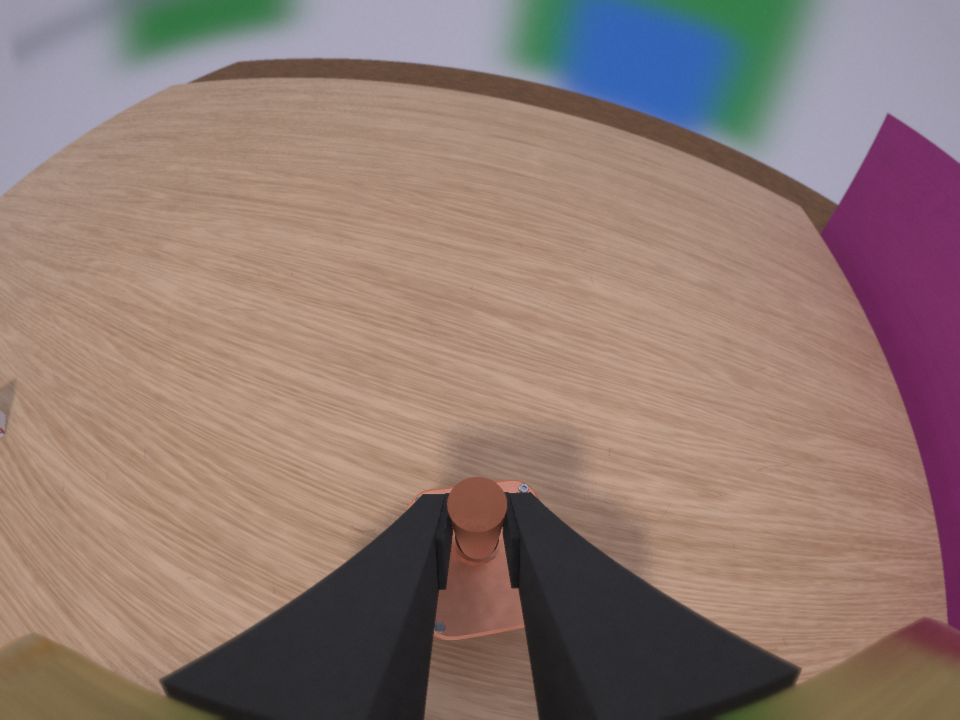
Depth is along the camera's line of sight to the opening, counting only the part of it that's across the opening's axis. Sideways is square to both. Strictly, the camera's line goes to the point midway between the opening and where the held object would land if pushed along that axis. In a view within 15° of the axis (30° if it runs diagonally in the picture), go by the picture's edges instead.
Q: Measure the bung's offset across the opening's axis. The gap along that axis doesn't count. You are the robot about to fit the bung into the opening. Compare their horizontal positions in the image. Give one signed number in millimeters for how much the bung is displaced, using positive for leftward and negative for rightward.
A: -0.9 mm
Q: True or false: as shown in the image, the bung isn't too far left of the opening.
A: True
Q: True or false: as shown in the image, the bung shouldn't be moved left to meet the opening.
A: False
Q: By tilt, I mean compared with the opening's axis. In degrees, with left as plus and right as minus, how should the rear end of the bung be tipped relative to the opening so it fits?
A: -7°
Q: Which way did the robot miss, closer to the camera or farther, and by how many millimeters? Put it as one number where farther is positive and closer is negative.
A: -1.7 mm
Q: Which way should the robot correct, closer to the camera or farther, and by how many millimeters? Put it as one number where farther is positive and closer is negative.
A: +1.7 mm
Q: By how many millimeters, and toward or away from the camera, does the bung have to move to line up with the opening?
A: 1.7 mm away from the camera.
